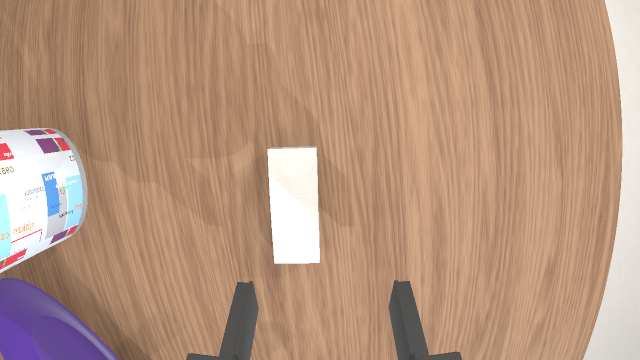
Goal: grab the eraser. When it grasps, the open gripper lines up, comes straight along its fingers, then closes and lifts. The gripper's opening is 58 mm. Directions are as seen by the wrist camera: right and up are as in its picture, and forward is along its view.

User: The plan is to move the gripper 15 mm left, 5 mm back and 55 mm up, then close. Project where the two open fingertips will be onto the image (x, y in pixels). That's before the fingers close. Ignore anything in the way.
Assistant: (214, 167) and (358, 165)

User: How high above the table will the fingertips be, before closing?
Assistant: 29 mm

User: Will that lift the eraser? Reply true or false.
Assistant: false

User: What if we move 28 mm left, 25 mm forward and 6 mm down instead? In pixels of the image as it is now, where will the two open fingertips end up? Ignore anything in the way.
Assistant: (213, 286) and (324, 289)

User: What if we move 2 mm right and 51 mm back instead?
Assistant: (228, 355) and (433, 352)

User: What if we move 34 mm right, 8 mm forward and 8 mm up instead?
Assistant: (335, 272) and (457, 266)

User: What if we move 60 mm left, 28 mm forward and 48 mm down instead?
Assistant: (171, 344) and (266, 355)

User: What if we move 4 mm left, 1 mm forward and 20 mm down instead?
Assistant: (249, 333) and (378, 333)
